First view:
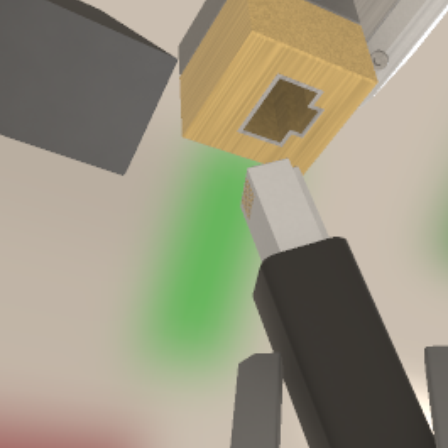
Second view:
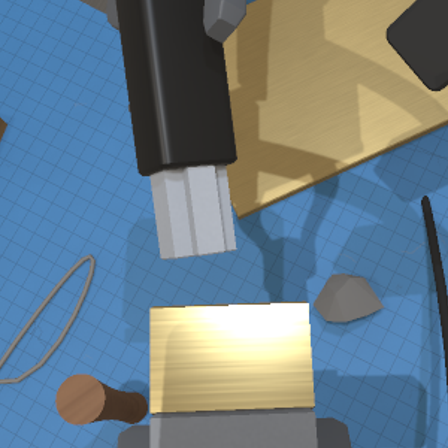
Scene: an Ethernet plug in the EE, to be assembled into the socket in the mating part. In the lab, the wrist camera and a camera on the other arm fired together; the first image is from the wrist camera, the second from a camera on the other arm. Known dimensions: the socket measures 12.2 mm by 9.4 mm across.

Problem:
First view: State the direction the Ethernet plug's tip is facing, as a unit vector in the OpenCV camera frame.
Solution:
[-0.38, -0.82, 0.43]
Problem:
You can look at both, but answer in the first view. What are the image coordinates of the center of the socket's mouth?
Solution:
(279, 111)
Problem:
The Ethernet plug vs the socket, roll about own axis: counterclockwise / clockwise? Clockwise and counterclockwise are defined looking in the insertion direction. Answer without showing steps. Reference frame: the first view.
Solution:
Counterclockwise
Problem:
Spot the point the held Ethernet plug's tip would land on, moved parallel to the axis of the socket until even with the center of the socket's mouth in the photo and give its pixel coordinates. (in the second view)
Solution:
(200, 323)
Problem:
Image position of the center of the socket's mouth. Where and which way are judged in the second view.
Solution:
(229, 319)
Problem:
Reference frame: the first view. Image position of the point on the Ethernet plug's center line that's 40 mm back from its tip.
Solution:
(363, 426)
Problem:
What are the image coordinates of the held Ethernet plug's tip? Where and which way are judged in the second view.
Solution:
(198, 255)
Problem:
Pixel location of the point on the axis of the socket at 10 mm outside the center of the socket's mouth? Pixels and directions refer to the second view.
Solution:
(227, 263)
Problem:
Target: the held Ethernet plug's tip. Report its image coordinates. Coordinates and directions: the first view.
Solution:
(263, 181)
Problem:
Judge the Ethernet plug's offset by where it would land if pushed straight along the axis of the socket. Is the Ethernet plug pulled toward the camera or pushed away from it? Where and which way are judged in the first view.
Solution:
pushed
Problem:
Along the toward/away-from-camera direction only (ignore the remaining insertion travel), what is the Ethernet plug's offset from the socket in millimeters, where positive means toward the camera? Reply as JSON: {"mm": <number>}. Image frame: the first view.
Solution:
{"mm": -3.1}
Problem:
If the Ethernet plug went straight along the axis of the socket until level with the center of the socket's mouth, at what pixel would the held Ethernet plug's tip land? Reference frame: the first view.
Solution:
(256, 129)
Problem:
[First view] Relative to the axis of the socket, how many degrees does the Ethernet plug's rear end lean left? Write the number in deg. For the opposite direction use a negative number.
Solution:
-13
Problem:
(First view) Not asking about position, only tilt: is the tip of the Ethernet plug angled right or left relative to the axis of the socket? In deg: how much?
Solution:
Left, 13 degrees
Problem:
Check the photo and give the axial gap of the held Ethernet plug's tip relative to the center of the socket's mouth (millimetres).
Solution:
12.1 mm
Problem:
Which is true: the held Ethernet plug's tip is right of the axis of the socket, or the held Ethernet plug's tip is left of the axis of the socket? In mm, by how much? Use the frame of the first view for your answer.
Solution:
Left, 4.3 mm
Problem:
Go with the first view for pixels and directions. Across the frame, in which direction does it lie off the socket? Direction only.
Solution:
left
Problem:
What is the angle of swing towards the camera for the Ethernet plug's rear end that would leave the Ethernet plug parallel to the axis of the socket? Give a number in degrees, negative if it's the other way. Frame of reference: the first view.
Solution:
16
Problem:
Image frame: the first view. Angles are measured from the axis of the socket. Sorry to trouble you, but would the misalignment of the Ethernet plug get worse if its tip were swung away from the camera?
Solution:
No
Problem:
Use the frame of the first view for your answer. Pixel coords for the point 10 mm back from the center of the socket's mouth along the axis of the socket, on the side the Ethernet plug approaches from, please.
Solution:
(287, 154)
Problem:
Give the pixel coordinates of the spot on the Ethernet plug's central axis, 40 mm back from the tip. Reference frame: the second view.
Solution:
(169, 24)
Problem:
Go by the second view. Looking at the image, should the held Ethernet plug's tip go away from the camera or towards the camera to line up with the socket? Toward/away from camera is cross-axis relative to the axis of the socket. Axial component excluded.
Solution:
Towards
